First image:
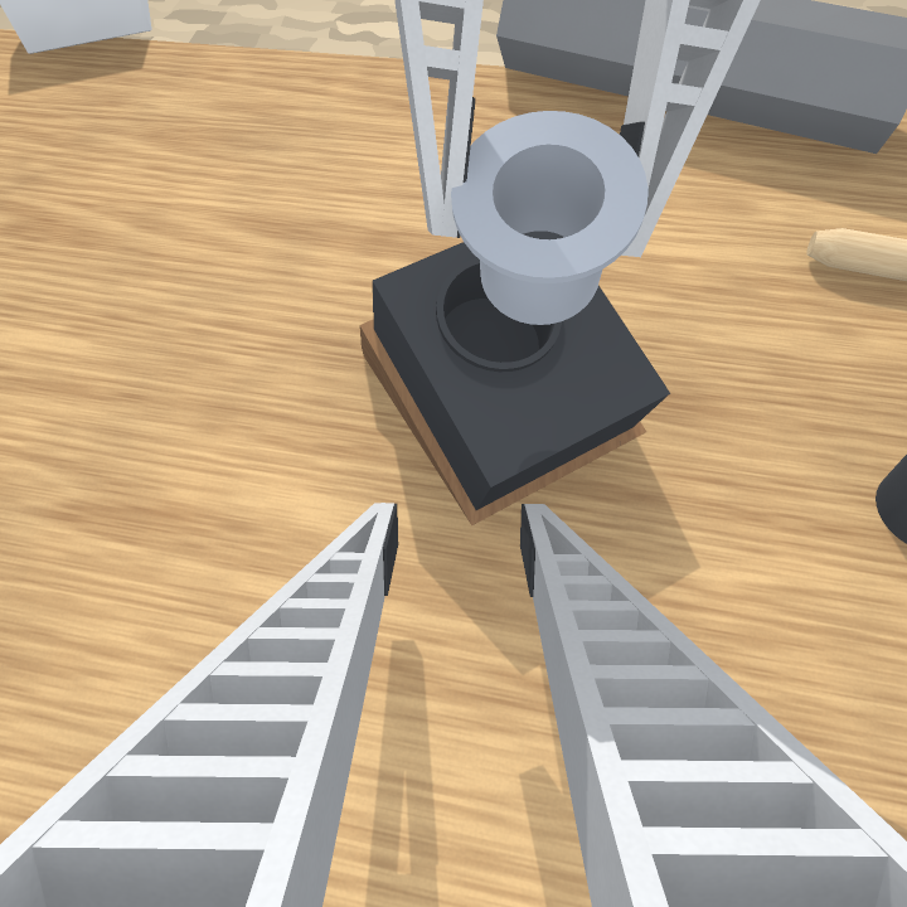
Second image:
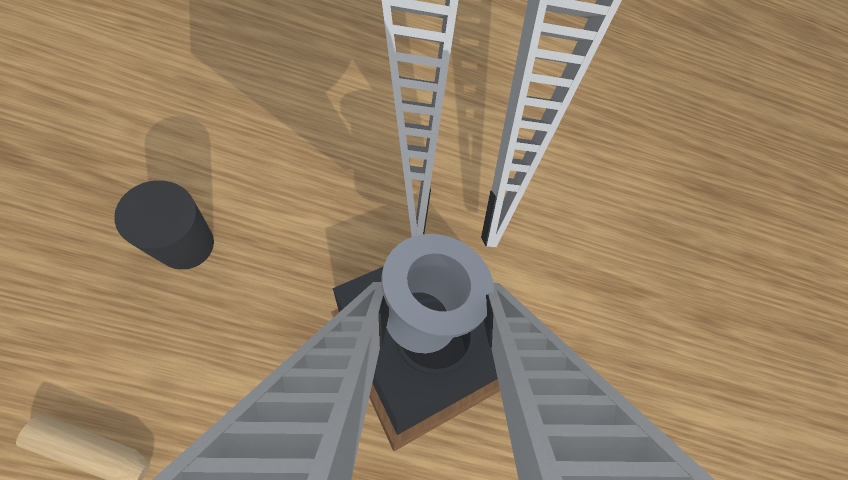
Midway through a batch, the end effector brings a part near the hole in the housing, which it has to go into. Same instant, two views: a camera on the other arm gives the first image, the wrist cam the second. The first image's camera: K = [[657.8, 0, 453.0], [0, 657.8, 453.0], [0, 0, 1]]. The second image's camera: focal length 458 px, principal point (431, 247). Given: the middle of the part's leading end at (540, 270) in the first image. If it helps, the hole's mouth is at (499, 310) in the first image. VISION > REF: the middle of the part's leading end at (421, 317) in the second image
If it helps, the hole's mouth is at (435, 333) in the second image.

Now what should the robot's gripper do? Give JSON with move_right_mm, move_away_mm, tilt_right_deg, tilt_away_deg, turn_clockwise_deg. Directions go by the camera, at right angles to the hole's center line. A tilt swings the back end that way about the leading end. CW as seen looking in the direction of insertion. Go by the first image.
{"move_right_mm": -5.6, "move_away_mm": -2.9, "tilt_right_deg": 9, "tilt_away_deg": 4, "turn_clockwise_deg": 0}
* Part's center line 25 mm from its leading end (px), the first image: (547, 199)
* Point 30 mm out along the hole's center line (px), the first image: (524, 237)
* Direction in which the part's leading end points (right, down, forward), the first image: [0.07, 0.27, 0.96]
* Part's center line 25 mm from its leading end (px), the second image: (437, 285)
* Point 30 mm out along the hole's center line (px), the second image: (441, 300)
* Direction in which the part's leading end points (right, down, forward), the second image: [-0.23, 0.54, 0.81]
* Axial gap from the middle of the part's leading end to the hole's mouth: 17.1 mm
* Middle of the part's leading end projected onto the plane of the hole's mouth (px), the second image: (419, 335)
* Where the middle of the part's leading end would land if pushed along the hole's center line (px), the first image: (524, 308)
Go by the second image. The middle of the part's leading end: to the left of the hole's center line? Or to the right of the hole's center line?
Left
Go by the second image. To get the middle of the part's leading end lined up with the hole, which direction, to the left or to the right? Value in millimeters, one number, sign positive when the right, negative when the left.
6.1
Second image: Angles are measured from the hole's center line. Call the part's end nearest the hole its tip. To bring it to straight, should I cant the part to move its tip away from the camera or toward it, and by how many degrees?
Tip away from the camera, 2°
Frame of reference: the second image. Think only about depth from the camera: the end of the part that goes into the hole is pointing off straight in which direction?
Toward the camera
